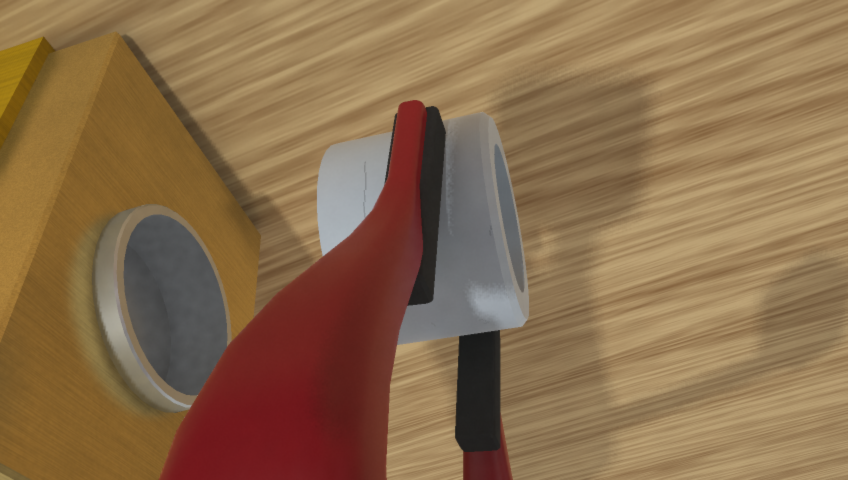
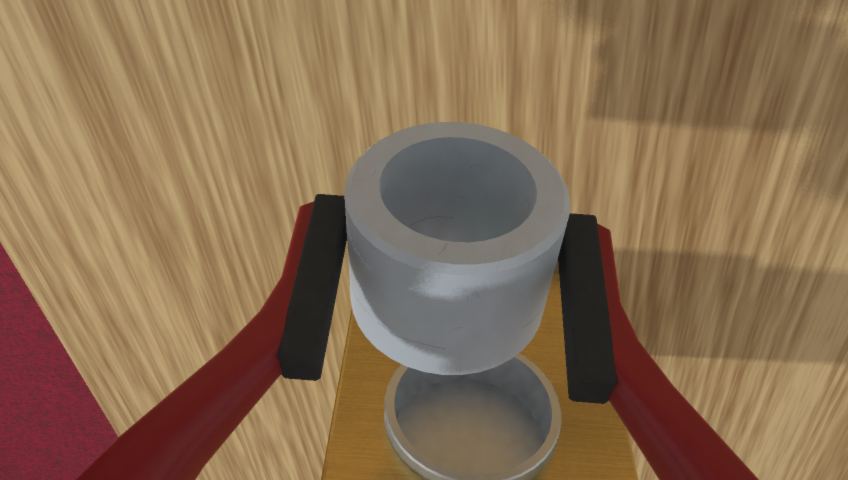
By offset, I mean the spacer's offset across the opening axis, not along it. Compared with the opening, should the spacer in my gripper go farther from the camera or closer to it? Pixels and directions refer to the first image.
It should go farther from the camera.
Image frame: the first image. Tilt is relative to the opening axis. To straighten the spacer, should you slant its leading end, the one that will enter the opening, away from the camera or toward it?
toward
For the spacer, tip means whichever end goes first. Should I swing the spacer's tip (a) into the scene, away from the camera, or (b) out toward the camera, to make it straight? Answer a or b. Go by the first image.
b
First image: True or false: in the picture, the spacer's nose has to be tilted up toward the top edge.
False
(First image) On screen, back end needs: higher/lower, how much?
Higher, 5°
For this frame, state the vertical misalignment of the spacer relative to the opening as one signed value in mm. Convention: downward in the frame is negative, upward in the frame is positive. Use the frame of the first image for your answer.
+2.0 mm
